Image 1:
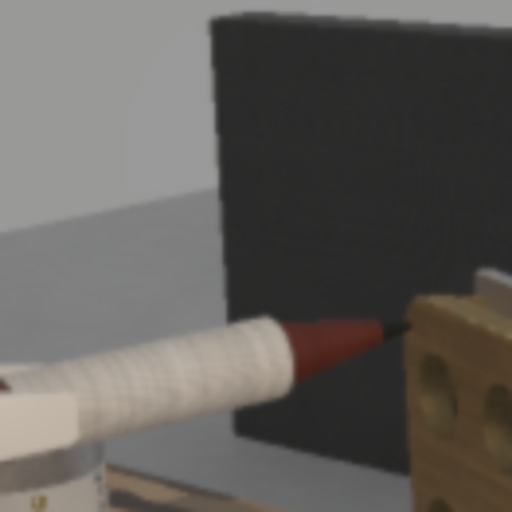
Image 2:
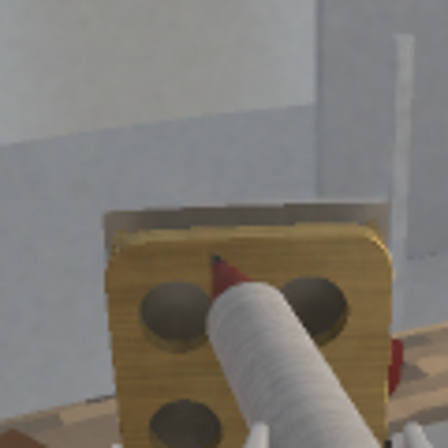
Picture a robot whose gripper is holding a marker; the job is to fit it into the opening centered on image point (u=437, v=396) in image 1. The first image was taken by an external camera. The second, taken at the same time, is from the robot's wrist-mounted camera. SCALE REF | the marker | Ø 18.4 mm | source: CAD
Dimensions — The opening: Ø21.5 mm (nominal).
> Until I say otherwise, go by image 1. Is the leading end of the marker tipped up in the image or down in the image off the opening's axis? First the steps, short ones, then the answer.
Leading end at (410, 325)
50 mm back along its center line: (228, 367)
If it were straight, that would be at (209, 354)
The difference has a component of 15.7 px down in the image
At about 4.5 px/mm, that's 15.7 / 4.5 = 3.5 mm
Its rear end leans asin(3.5 / 50) = 4° that way, so its leading end points up in the image
Answer: Up
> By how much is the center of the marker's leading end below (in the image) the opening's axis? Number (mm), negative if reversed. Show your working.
Leading end at (410, 325), opening at (437, 396)
Gap along the axis ≈ 11.0 mm
Pushed straight in, it lands at (453, 319)
Its miss has a component of 74.7 px up in the image
Scale that way ≈ 4.27 px/mm
Offset = 74.7 / 4.27 = 17.5 mm
Answer: -17.5
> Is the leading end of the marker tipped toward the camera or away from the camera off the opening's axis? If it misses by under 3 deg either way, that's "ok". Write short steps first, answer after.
If it were straight, the marker would be seen about 67° from end-on
It's seen about 56° from end-on
Its rear end leans 67 - 56 = 11° toward the camera, so its leading end points away from the camera
Answer: Away
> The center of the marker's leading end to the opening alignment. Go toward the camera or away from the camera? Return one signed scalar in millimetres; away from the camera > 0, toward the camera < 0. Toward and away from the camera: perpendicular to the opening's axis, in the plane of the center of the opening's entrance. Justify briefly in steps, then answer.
Image 1: leading end at (410, 325), opening at (437, 396)
Image 2: leading end at (213, 257), opening at (177, 317)
Let g be the gap along the axis, d the offset away from image 1's camera, and s the offset downward in image 1
s ≈ -17.5 mm
In image 1 it looks 3.7 mm out along the axis: 0.92 g + 0.4 d + 0.01 s = 3.7
In image 2 it looks 7.6 mm across the axis (right is positive): -0.92 d + 0.4 s = 7.6
Solving: g = 11.1 mm, d = -15.9 mm
Answer: 15.9
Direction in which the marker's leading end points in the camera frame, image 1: [0.83, -0.15, 0.53]
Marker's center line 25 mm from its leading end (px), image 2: (234, 296)
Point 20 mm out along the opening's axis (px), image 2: (174, 350)
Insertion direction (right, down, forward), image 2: [-0.08, -0.53, 0.84]
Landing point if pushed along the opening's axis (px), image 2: (214, 242)
